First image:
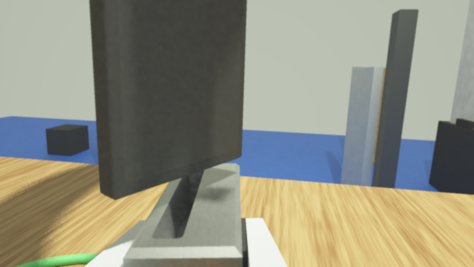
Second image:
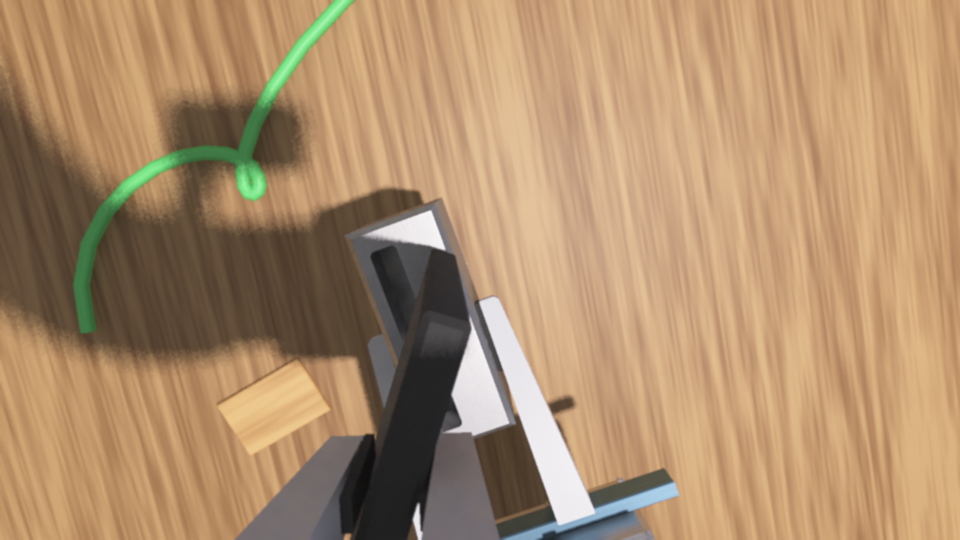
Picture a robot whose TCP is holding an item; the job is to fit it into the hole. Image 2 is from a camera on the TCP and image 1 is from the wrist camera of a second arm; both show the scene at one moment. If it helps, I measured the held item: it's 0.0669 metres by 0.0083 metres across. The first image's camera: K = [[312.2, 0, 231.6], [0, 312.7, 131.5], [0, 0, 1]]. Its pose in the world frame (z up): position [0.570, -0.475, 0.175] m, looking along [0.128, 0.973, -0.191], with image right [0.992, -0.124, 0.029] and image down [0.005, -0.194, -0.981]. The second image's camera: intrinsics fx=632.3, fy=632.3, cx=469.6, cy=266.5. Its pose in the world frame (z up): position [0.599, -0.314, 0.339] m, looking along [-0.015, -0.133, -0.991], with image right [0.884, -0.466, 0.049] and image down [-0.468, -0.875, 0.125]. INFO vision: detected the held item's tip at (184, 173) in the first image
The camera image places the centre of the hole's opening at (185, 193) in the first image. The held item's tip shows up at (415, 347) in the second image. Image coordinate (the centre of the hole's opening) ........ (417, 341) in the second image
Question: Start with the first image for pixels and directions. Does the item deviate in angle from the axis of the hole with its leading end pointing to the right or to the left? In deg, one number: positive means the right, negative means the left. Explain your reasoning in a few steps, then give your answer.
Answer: Leading end at (184, 173)
50 mm back along its center line: (184, 41)
If it were straight, that would be at (177, 41)
The difference has a component of 7.0 px to the right
At about 2.79 px/mm, that's 7.0 / 2.79 = 2.5 mm
Its back end leans asin(2.5 / 50) = 3° that way, so its leading end points to the left
Answer: -3
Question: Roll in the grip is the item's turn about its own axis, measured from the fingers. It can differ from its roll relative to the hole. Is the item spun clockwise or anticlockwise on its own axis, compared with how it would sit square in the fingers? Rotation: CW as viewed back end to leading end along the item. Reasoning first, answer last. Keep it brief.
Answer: Across its leading end, its midline runs from (109, 198) to (233, 157)
Square in the fingers, that would run from (134, 205) to (215, 153)
So it's rolled about 19° clockwise
Answer: clockwise
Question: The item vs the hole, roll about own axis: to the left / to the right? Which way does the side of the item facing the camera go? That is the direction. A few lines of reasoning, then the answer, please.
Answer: Across its leading end, its midline runs from (109, 198) to (233, 157)
Matched to the hole, that would run from (166, 208) to (195, 152)
So it's rolled about 37° to the left
Answer: left
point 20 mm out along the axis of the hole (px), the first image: (182, 144)
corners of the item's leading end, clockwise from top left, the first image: (104, 195), (229, 156), (238, 158), (114, 200)
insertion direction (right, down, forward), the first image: [0.02, 0.98, 0.19]
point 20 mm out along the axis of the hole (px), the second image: (411, 357)
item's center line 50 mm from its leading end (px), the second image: (407, 397)
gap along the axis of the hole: 8.4 mm
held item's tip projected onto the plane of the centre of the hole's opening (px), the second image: (417, 341)
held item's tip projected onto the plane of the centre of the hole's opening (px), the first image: (185, 193)
